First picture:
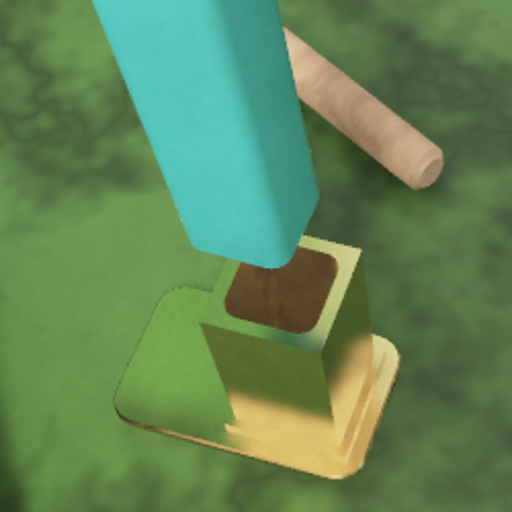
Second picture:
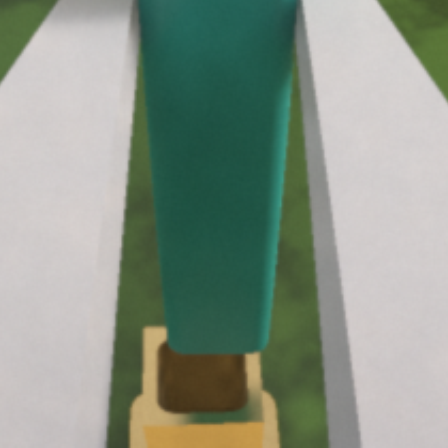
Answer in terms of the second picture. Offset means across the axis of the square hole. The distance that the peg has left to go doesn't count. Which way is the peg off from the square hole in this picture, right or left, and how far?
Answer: Right, 4 mm

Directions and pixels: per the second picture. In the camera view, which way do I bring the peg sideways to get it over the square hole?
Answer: To the left

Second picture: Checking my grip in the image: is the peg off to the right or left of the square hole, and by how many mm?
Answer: Right, 4 mm

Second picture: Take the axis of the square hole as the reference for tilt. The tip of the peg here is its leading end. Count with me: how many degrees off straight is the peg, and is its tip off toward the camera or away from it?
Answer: 2 degrees, away from the camera.

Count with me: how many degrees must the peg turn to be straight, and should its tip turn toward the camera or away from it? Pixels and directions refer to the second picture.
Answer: 2 degrees, toward the camera.

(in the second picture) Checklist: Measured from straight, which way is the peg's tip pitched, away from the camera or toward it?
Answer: The tip is pitched 2° away from the camera.
